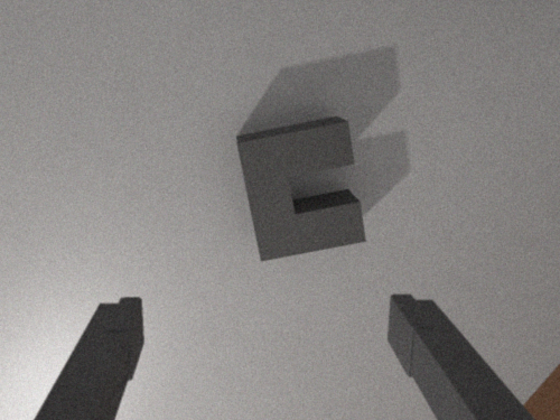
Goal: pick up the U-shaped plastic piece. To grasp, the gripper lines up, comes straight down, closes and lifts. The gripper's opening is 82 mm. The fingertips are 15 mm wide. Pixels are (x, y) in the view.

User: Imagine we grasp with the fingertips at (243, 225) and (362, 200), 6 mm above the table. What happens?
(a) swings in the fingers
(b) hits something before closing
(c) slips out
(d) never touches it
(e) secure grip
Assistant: e
